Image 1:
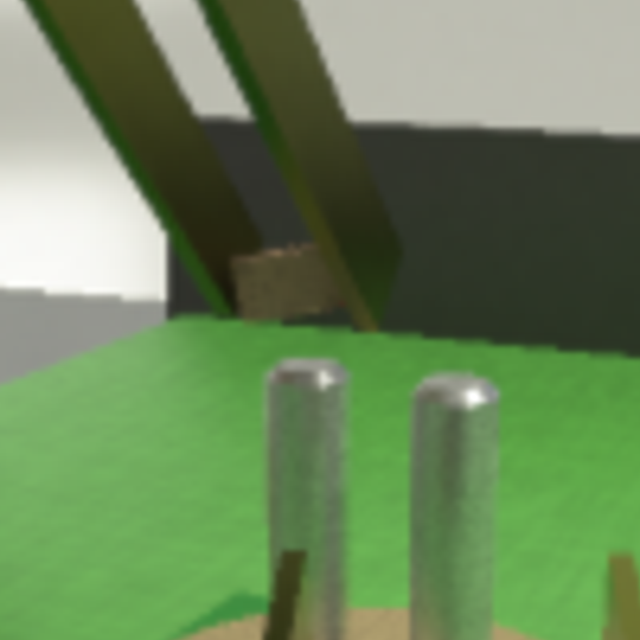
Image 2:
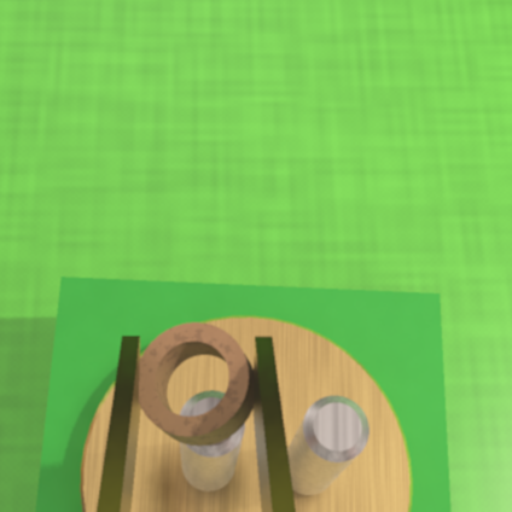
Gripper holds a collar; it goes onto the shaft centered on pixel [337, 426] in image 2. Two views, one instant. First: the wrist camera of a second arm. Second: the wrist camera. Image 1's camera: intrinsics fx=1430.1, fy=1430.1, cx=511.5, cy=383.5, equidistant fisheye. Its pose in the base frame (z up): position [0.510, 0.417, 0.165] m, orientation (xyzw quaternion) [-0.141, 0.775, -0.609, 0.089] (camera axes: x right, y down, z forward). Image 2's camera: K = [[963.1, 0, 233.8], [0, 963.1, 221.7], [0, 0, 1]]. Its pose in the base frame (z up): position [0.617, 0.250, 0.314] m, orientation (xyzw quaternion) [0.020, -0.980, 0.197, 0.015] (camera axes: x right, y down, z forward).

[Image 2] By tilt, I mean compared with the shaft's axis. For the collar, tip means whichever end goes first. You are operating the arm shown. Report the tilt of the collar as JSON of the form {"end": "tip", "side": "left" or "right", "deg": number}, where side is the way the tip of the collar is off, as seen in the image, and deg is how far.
{"end": "tip", "side": "right", "deg": 13}
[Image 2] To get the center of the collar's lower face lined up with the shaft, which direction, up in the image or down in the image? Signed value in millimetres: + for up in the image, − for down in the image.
-5.6
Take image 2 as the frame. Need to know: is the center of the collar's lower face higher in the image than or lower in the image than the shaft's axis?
Higher
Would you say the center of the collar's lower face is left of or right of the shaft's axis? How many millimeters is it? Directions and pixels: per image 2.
Left, 28.7 mm
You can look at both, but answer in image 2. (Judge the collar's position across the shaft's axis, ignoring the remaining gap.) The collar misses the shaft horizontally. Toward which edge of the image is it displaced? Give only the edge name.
left
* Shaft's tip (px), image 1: [456, 381]
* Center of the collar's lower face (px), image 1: [308, 308]
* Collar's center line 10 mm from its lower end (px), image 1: [296, 250]
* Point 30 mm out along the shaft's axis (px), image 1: [461, 194]
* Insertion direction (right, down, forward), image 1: [-0.03, 0.97, 0.24]
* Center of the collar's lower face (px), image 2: [202, 390]
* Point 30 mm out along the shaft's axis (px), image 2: [359, 395]
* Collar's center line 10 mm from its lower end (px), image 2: [191, 378]
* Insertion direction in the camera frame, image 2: [-0.04, 0.39, 0.92]
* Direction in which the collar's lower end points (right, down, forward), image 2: [0.18, 0.39, 0.90]
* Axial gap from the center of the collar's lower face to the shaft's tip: 8.5 mm
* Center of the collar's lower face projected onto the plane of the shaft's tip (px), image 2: [202, 399]
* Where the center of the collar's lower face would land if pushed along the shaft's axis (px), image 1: [308, 357]
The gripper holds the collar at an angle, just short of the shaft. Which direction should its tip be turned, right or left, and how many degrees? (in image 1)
Left, 11 degrees
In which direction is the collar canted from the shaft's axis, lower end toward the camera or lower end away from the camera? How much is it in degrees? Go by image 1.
Toward, 6 degrees
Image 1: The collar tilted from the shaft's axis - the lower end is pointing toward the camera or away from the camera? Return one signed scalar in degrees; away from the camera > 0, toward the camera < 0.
-6
